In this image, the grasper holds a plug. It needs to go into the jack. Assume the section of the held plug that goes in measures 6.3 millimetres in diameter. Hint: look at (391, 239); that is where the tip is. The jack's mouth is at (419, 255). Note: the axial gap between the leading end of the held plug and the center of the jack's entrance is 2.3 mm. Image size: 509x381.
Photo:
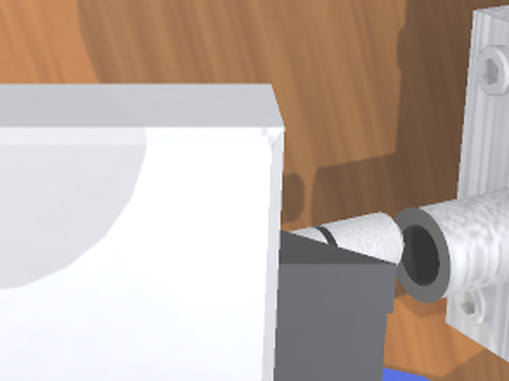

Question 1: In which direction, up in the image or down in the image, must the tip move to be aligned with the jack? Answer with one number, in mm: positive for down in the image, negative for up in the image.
2.4
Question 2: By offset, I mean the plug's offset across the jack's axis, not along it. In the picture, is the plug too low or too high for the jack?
It's too high in the picture.
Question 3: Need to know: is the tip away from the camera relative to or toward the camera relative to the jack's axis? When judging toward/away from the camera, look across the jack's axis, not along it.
away
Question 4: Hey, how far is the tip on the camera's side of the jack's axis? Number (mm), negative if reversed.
-1.2
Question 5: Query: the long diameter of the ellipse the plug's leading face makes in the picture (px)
40
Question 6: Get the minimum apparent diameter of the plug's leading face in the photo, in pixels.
23
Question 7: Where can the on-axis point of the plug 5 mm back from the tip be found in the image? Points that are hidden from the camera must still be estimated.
(353, 247)
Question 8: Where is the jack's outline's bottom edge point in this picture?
(427, 286)
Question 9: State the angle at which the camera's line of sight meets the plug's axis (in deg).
55
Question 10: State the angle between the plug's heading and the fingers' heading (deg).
63
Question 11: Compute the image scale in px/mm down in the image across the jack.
9.2
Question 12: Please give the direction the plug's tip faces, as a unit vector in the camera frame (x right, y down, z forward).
[0.89, -0.17, 0.43]
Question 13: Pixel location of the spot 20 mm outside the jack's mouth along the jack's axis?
(265, 291)
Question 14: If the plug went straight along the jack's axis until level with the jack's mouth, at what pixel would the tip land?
(407, 235)
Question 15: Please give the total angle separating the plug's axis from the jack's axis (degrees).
0
